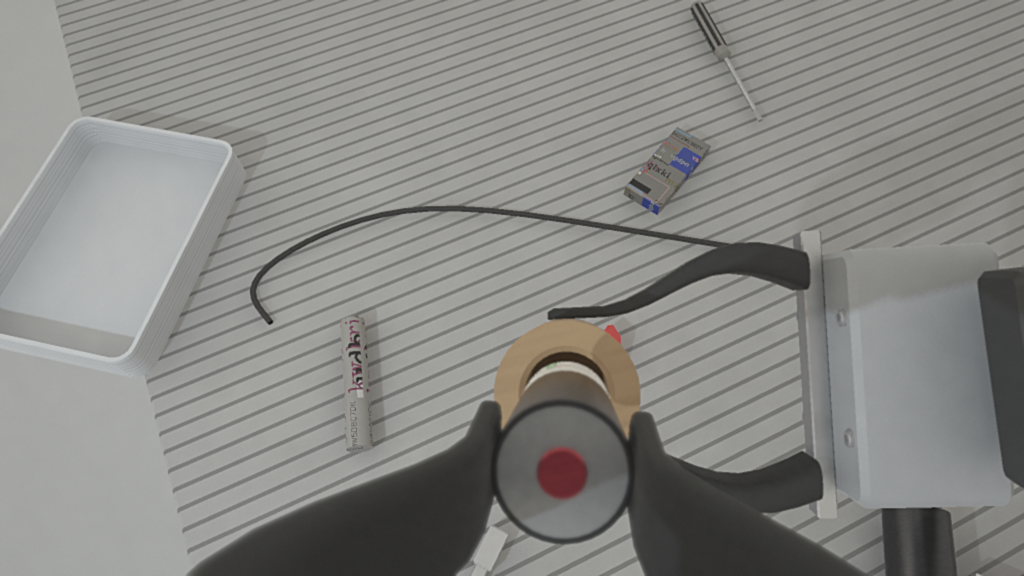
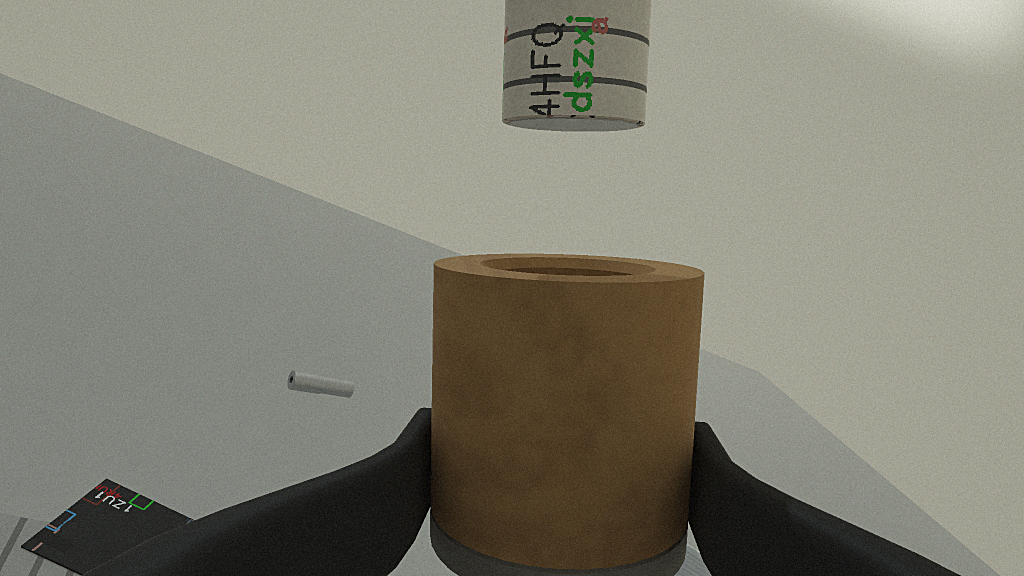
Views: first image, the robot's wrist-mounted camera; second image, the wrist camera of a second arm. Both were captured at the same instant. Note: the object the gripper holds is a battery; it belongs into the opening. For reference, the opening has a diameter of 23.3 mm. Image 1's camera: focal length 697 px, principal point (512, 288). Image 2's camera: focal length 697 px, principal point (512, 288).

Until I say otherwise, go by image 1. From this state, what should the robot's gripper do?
It's lined up and straight, so guide it straight in.

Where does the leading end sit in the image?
(565, 404)

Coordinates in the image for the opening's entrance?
(566, 394)

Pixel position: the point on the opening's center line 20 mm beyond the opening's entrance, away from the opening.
(566, 404)

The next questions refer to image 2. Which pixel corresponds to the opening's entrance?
(567, 265)

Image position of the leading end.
(572, 125)

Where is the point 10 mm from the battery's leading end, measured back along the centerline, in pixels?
(575, 55)

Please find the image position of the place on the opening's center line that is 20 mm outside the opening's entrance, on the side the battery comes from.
(572, 130)

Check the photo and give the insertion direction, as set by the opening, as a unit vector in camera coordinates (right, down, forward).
[-0.03, 0.99, 0.13]

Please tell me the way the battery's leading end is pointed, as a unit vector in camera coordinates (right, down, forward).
[-0.03, 0.99, 0.13]

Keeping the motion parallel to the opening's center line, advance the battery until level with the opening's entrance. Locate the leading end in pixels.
(567, 265)

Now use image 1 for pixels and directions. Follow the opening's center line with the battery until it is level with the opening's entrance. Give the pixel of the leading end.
(566, 394)
